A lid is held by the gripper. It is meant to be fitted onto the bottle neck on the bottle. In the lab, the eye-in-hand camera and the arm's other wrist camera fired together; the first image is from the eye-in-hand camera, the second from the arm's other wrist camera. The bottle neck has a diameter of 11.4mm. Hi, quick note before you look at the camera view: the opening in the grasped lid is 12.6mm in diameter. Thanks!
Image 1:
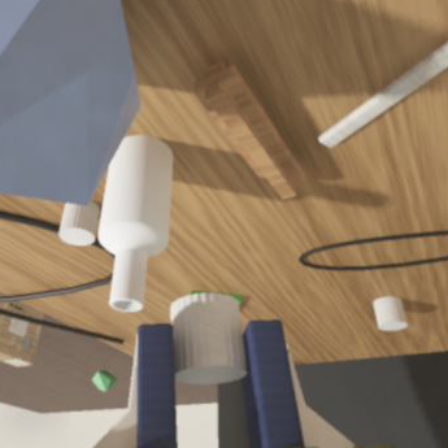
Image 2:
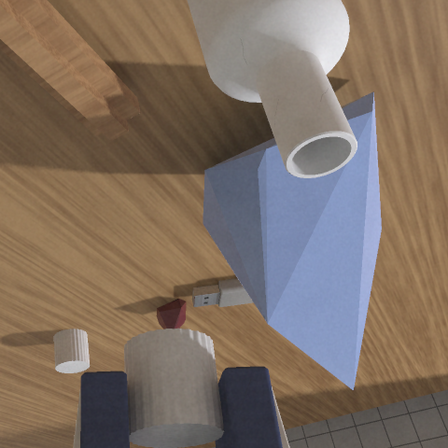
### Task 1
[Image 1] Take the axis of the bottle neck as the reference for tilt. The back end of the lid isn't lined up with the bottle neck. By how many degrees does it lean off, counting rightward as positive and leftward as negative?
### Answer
+5°
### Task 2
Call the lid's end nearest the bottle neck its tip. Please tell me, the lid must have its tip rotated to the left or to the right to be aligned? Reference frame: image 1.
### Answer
To the right.
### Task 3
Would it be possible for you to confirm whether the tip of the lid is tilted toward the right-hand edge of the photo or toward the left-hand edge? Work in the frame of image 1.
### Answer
It is tilted toward the left-hand edge.
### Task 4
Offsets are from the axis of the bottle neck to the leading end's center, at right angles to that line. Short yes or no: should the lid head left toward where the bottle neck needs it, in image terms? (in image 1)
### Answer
Yes
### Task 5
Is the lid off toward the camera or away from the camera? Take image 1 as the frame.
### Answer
toward the camera
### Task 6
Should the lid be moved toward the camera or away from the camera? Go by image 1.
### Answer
away from the camera
